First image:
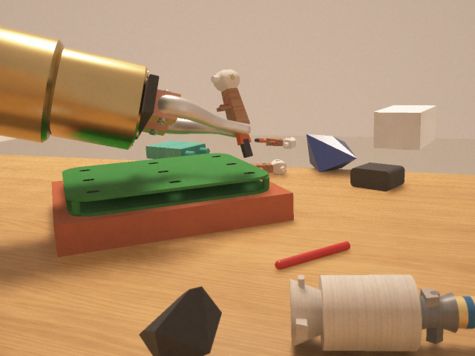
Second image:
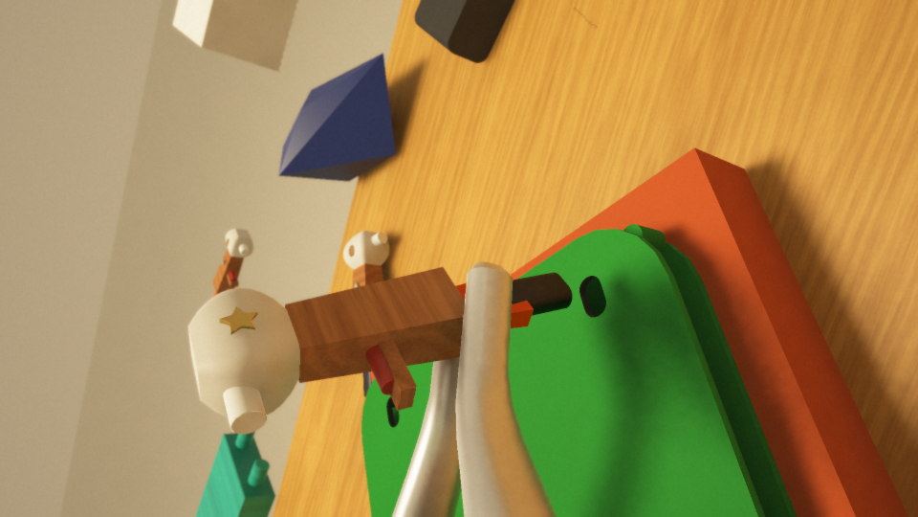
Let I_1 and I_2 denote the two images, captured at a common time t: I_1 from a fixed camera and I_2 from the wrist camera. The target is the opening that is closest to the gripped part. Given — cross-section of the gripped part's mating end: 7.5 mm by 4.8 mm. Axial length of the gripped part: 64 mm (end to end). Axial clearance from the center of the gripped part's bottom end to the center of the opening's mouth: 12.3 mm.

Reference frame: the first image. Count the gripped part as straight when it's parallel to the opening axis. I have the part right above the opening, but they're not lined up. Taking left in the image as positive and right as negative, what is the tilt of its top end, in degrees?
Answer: 13.8°
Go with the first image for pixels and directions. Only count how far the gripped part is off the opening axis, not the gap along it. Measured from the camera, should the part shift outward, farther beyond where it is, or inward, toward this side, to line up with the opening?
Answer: Outward
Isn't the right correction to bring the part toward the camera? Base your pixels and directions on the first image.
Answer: No
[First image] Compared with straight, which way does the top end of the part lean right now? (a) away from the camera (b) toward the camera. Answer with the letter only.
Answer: a
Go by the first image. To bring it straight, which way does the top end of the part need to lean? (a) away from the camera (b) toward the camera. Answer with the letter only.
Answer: b
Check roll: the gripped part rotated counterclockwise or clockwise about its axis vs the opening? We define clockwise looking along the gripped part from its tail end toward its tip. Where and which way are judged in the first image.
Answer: Counterclockwise
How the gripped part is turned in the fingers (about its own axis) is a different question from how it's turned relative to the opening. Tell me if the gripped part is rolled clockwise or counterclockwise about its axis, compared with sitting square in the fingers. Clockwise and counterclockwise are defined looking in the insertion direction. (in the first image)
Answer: Counterclockwise
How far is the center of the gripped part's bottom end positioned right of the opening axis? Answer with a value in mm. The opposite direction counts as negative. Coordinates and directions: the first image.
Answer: 0
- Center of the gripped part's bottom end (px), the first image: [248, 156]
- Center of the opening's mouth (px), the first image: [249, 172]
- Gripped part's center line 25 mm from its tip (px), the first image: [238, 123]
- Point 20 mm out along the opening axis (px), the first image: [248, 145]
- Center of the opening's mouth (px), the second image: [592, 296]
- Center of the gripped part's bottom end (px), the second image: [561, 289]
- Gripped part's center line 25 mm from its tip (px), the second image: [440, 313]
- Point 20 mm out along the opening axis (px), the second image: [520, 286]
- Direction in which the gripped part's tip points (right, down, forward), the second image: [0.88, -0.14, 0.45]
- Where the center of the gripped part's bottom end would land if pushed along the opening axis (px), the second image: [603, 295]
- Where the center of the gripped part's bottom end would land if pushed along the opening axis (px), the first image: [249, 173]
